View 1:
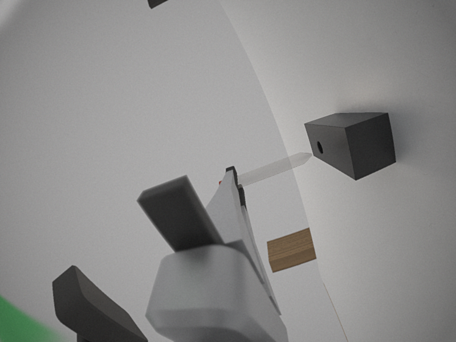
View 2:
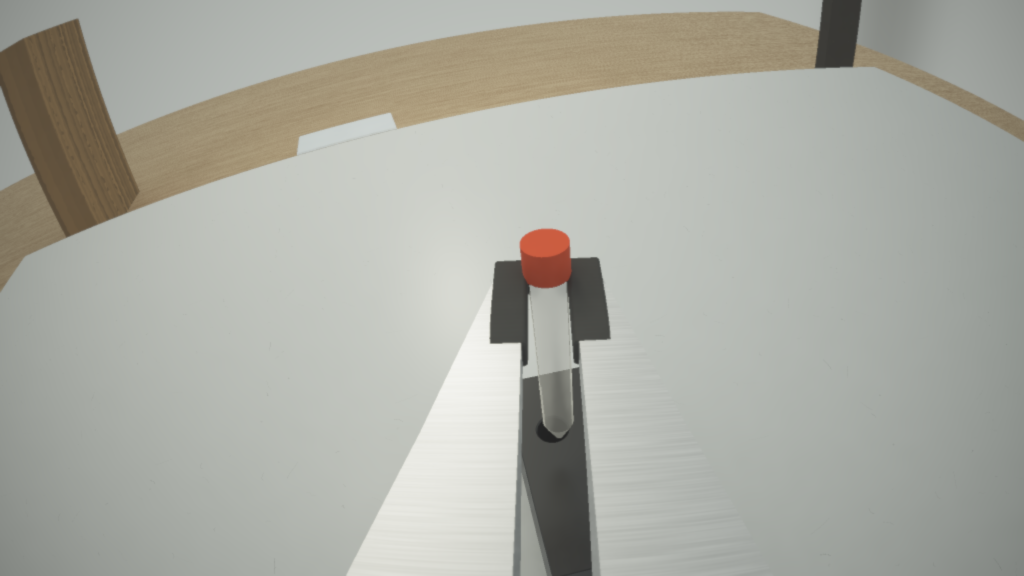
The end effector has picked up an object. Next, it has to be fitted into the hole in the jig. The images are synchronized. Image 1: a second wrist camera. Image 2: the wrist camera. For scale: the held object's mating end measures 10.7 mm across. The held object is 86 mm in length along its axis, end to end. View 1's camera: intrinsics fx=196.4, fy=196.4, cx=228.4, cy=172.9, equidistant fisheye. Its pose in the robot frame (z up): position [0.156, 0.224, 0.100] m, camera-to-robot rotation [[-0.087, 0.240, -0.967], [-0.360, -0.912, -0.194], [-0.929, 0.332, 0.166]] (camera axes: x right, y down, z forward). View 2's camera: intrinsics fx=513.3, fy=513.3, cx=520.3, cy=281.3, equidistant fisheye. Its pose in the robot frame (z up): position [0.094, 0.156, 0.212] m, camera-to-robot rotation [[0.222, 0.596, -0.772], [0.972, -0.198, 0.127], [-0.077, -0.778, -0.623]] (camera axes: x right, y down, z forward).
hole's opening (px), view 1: (319, 147)
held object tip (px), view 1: (311, 154)
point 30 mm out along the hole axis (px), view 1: (291, 157)
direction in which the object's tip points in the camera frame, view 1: [0.92, -0.35, -0.17]
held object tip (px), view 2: (559, 435)
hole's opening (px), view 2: (552, 429)
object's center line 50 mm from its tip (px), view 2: (552, 341)
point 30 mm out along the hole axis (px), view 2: (549, 381)
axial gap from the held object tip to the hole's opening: 13 mm
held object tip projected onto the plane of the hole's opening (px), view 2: (559, 454)
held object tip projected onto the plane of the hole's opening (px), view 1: (324, 149)

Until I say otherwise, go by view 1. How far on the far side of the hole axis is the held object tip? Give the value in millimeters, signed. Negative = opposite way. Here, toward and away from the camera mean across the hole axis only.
-12

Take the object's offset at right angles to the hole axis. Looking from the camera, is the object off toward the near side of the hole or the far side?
Near side

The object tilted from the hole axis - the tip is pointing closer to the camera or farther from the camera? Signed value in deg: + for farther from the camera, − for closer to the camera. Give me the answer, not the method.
0

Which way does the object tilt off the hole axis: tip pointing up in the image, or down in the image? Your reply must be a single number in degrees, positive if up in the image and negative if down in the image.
1

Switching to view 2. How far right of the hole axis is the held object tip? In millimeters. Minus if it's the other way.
3

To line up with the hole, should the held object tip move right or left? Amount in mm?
left, 3 mm
